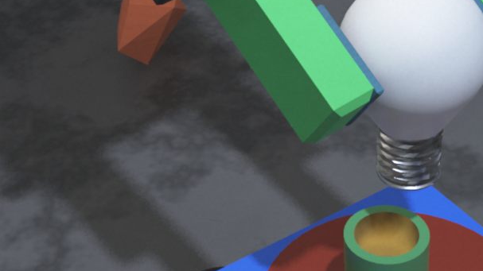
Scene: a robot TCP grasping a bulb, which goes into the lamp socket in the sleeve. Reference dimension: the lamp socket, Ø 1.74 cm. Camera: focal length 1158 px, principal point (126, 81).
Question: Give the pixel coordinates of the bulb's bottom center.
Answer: (407, 172)

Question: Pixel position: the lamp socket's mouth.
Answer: (386, 233)

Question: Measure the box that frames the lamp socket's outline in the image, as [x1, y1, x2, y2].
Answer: [353, 211, 419, 256]

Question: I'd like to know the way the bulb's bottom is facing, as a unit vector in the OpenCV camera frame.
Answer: [0.10, 0.83, 0.55]

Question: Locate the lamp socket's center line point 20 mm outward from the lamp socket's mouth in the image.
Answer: (386, 178)

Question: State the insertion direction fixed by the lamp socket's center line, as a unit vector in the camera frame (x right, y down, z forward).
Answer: [0.13, 0.80, 0.59]

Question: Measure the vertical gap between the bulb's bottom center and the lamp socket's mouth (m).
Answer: 0.018 m

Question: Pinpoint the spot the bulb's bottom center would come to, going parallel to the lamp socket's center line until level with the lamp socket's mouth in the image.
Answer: (406, 220)

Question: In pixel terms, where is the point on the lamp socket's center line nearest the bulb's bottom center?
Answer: (386, 185)

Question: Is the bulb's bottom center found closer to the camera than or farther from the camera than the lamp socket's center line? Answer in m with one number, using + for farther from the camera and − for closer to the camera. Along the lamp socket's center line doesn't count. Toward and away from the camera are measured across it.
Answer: 0.006

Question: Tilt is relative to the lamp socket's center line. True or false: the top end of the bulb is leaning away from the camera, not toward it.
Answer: True

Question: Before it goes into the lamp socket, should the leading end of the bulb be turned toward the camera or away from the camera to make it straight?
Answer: away

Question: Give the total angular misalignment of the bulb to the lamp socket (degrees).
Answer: 3°
